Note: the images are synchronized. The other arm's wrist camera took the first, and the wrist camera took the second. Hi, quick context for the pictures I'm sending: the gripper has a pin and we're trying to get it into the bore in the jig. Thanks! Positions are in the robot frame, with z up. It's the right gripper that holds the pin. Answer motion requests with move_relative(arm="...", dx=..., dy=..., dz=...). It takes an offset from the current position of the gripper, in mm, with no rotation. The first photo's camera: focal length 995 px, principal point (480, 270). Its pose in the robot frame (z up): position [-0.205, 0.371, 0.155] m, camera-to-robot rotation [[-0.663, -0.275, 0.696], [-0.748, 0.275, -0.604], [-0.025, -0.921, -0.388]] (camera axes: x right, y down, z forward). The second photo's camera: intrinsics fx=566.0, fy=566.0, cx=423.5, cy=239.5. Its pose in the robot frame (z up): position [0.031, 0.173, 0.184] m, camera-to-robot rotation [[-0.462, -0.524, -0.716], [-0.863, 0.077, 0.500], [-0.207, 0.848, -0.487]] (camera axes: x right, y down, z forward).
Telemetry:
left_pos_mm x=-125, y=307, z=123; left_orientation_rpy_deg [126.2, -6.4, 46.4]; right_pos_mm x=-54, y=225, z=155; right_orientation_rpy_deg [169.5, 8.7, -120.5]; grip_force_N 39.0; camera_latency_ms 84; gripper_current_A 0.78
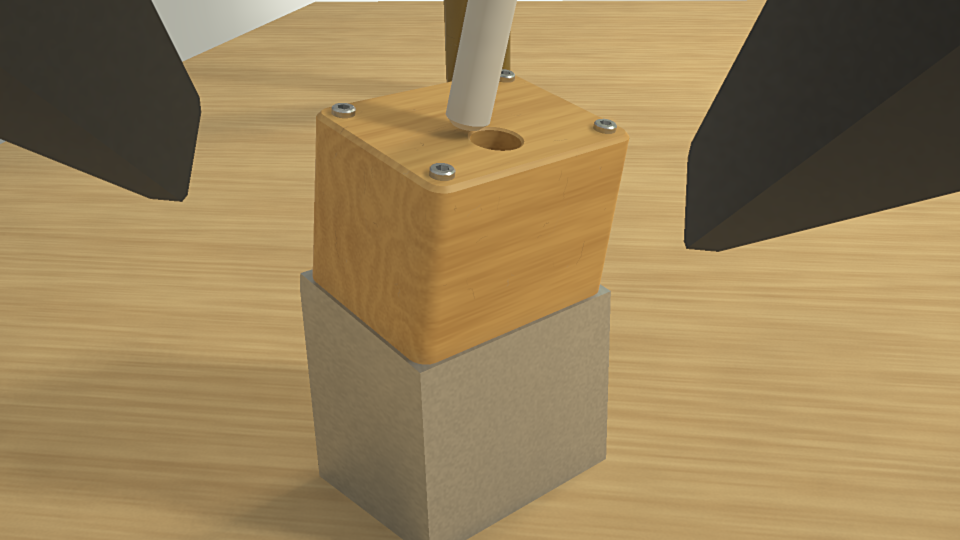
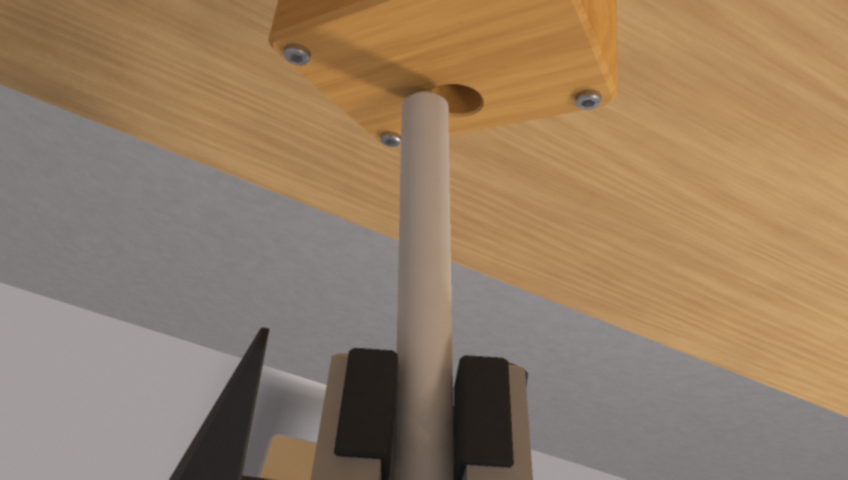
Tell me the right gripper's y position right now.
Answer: 225
